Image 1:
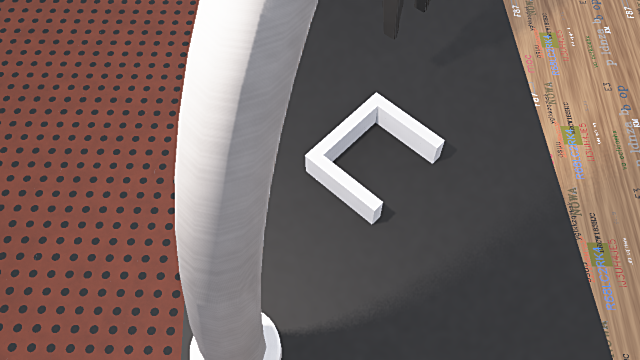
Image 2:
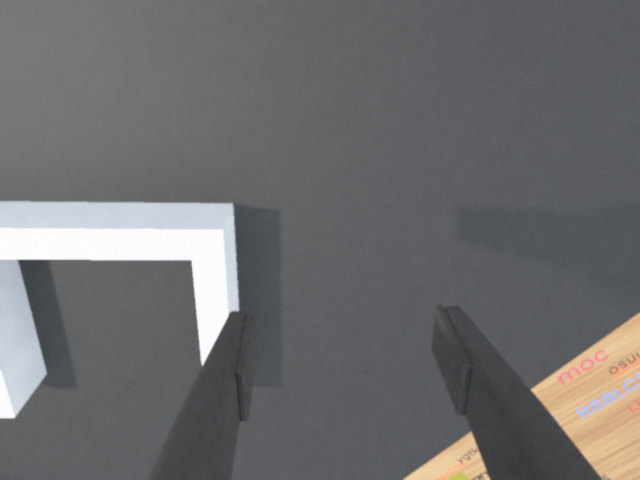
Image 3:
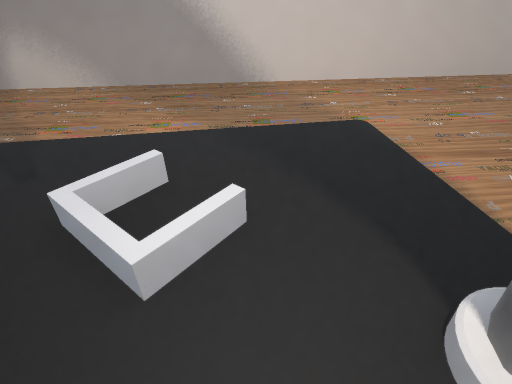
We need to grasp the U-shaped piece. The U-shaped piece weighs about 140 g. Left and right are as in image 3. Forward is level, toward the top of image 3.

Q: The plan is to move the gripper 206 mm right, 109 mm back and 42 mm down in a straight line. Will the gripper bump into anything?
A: No
